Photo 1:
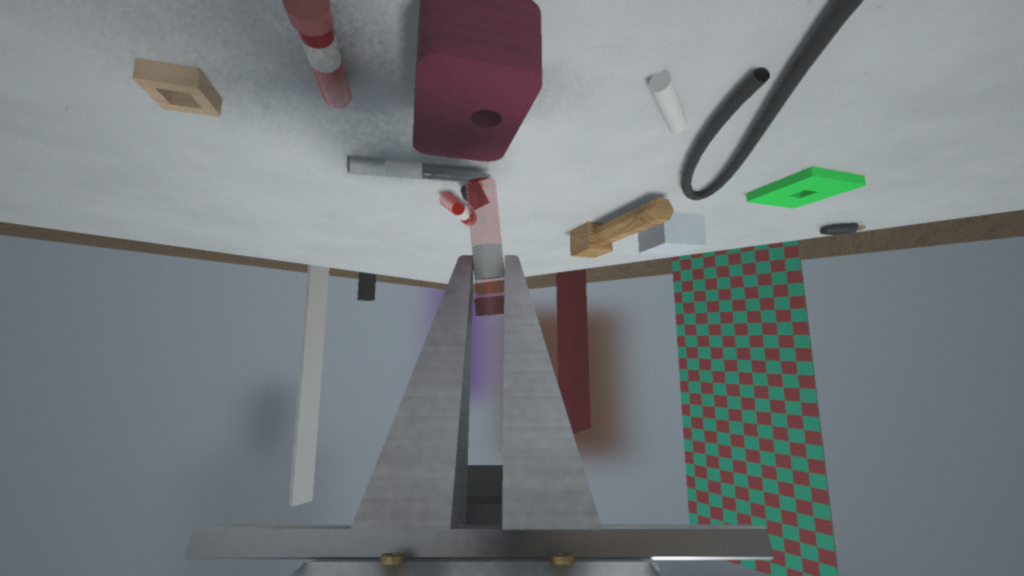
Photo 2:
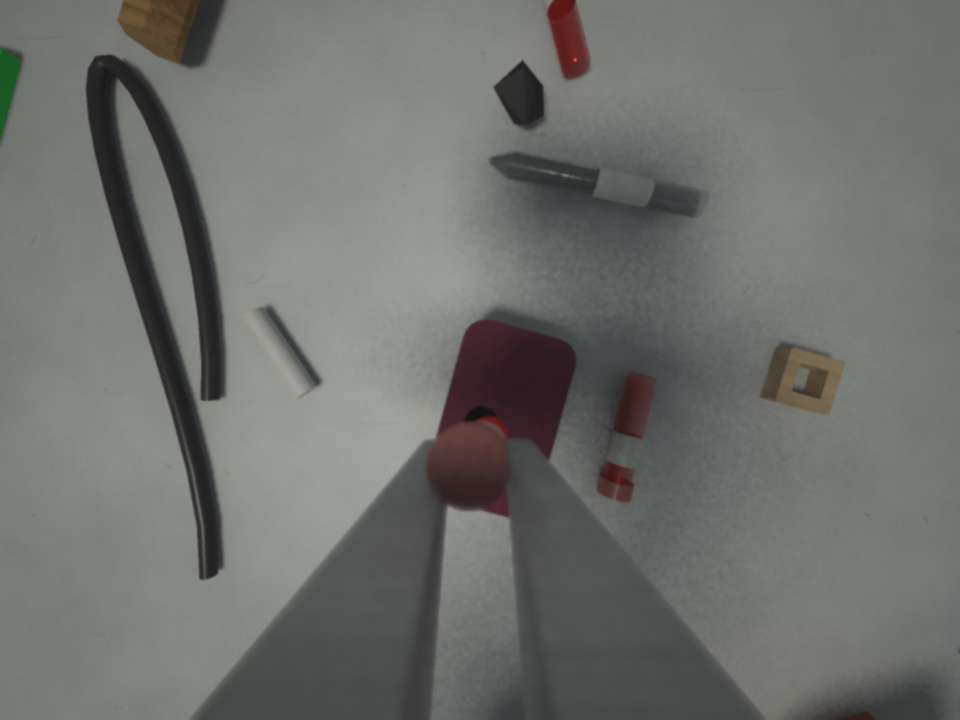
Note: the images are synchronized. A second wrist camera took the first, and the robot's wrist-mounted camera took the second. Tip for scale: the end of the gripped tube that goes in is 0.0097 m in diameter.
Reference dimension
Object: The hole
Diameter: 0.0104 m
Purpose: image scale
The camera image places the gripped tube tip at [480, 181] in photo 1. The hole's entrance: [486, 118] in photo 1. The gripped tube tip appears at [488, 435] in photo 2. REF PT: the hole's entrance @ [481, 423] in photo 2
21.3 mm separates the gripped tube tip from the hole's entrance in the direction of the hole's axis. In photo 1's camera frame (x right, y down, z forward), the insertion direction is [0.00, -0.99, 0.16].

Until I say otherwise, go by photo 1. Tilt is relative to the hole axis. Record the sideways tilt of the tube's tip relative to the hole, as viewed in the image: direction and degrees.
Left, 6°
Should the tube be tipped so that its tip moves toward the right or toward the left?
Its tip should move toward the right.
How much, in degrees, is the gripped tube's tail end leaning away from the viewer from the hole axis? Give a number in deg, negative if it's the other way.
7
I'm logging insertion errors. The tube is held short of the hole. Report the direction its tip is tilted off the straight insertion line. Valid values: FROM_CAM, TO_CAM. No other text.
TO_CAM
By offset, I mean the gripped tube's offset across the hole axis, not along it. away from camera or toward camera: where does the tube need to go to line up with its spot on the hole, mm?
toward camera, 1 mm
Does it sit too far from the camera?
Yes.
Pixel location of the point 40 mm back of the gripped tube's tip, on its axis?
[492, 305]
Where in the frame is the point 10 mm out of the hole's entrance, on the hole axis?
[486, 147]
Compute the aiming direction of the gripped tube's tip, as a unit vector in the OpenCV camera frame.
[-0.10, -0.99, 0.03]
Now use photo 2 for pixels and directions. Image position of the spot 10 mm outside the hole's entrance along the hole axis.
[481, 429]
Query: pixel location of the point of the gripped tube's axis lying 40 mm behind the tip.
[470, 463]
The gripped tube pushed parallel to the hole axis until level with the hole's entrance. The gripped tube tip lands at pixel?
[486, 420]
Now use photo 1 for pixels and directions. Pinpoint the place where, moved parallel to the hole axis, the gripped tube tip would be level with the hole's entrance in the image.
[481, 120]
